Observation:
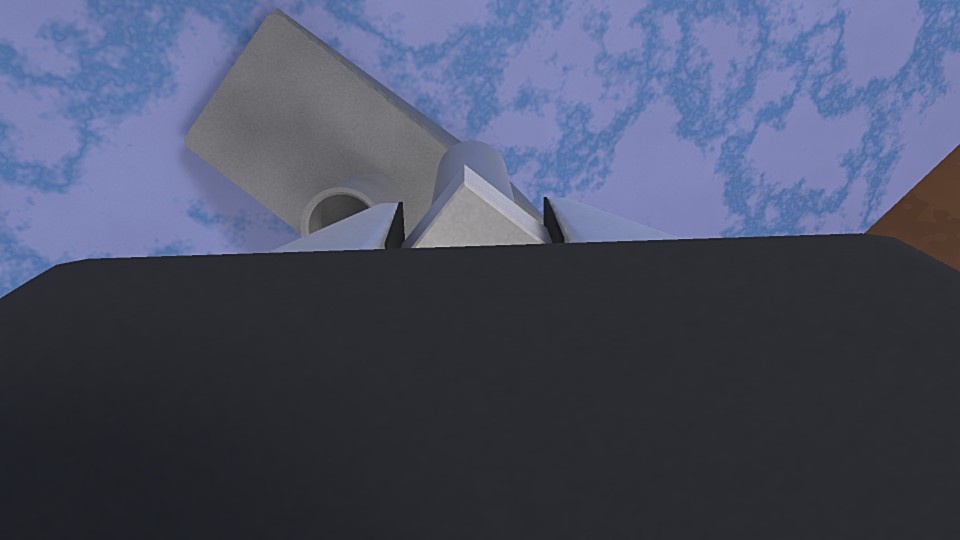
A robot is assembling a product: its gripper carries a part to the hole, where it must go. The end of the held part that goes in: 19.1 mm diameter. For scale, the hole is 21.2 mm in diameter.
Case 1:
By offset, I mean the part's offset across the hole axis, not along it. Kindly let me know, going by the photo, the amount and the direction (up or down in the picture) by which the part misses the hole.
Up, 18.2 mm
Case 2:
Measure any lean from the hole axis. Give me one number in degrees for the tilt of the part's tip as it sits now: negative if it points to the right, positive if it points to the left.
+3°
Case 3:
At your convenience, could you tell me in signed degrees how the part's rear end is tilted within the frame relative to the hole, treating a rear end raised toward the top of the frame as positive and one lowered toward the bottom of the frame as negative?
-6°
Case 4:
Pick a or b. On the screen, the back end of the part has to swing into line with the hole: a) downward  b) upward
b
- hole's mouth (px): x=342, y=229
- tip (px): x=472, y=175
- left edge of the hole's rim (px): x=307, y=229
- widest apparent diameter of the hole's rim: 70 px
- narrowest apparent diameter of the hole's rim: 67 px
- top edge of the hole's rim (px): x=340, y=194
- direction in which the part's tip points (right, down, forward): [-0.01, -0.33, 0.94]
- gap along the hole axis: 17.4 mm
